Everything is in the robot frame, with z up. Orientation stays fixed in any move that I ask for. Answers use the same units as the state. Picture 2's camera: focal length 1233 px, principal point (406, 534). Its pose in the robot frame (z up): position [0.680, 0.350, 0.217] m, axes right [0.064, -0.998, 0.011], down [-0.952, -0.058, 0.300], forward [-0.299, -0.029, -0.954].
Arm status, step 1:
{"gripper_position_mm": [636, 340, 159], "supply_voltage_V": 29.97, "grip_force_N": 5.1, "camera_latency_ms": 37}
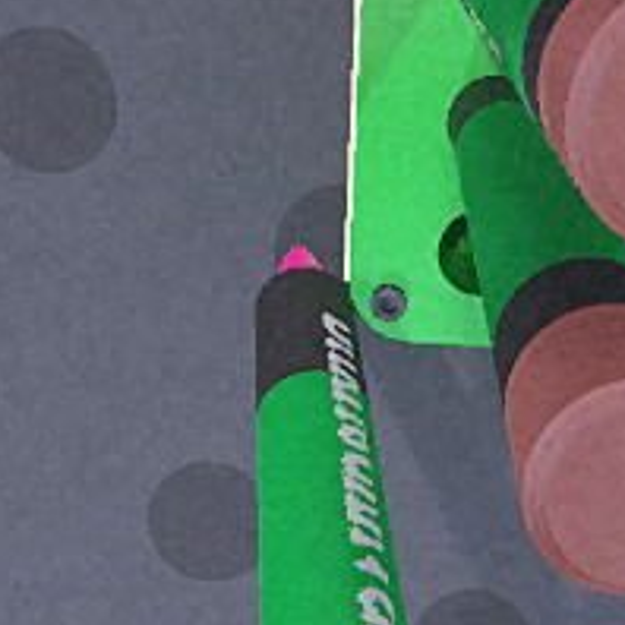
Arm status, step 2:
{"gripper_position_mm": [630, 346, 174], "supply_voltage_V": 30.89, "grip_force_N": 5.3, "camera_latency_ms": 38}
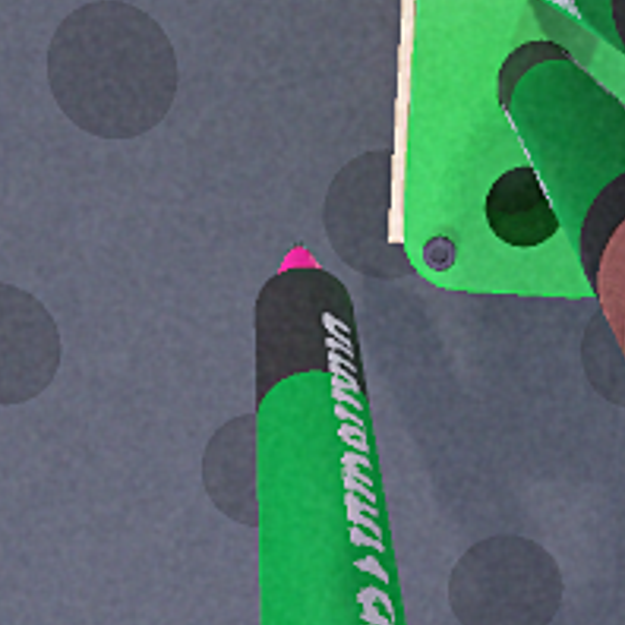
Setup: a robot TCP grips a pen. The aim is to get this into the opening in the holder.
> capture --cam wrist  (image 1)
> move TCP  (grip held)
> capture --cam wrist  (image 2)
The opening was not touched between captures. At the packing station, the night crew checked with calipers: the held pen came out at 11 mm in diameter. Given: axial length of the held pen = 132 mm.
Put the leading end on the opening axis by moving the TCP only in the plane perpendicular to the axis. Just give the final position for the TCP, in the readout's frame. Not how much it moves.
[632, 316, 174]
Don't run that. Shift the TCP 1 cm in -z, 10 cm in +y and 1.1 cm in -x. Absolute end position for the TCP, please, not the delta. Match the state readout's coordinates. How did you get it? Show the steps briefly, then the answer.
Now at [630, 346, 174]
Move by [-11, 100, -10]
x: 630 - 11 = 619
y: 346 + 100 = 446
z: 174 - 10 = 164
So: [619, 446, 164]
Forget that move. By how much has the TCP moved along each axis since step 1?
[-6, 6, 15]
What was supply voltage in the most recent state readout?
30.89 V
